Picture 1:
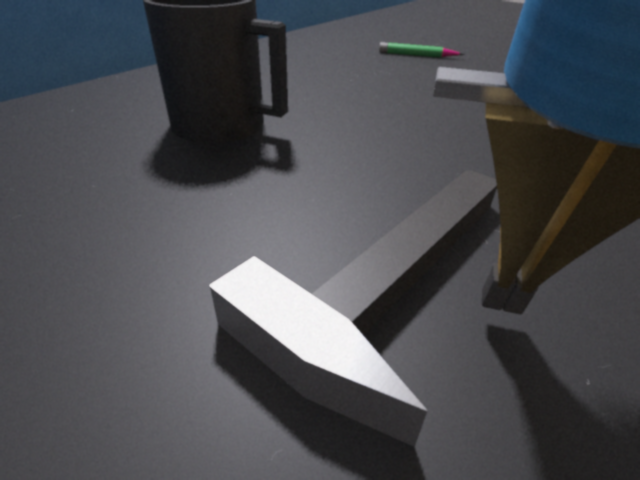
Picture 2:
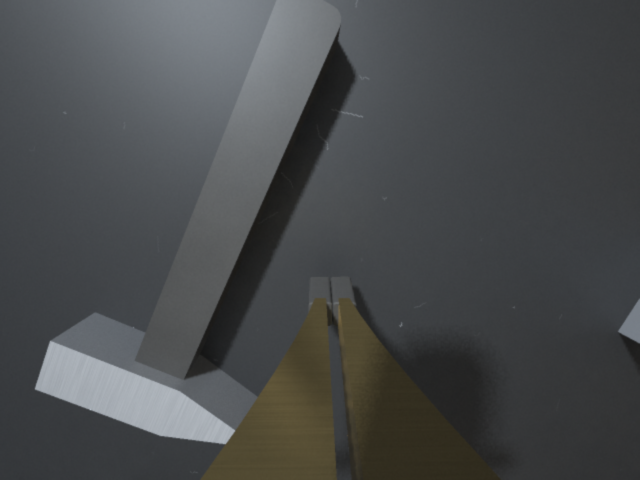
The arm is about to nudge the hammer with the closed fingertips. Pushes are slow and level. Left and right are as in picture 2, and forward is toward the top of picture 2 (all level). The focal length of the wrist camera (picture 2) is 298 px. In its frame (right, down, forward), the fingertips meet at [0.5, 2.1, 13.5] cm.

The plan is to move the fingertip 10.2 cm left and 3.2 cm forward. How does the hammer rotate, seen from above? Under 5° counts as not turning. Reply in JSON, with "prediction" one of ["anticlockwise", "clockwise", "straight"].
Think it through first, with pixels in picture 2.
The push goes from [330, 287] to [89, 216].
In picture 2, it goes mostly left.
The center of mass is at [157, 365].
The push's line passes above the center of mass.
Pushing left, above the center of mass, turns it counterclockwise.
Answer: {"prediction": "anticlockwise"}

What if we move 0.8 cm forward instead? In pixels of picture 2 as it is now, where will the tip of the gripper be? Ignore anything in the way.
[330, 269]
